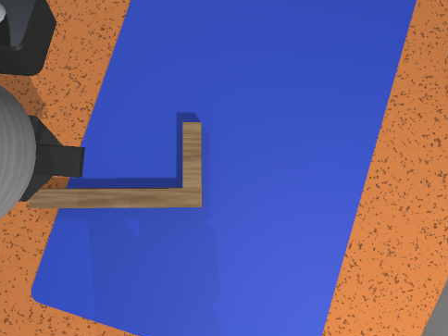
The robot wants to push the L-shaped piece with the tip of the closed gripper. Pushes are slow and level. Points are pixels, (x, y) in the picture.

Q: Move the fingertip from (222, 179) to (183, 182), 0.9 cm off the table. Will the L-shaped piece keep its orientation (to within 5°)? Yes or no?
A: Yes
